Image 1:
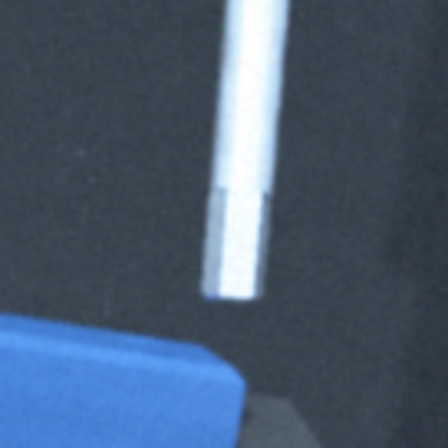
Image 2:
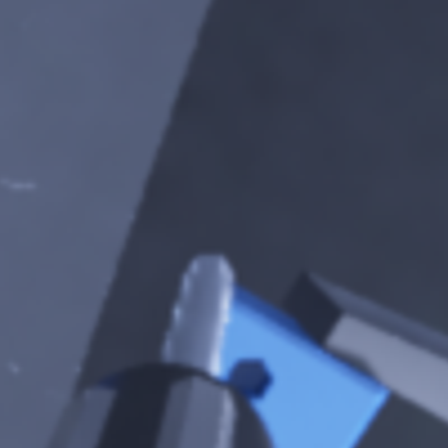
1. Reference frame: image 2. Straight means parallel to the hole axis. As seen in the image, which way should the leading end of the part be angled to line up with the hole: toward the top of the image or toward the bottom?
bottom
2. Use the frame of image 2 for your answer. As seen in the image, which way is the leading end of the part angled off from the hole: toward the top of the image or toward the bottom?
top
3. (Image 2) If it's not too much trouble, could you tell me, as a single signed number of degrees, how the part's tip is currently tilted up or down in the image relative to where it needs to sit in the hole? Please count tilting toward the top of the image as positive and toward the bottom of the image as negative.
+2°
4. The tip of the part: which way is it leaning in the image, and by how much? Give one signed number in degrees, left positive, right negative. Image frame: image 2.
-6°
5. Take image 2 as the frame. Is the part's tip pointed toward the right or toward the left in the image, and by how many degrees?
Toward the right, 6°
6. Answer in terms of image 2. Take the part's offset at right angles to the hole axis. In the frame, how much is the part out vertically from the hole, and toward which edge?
13.8 mm, toward the top edge
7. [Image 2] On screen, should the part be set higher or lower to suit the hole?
lower
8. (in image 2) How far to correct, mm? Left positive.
-5.5 mm
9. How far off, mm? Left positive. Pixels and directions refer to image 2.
5.5 mm
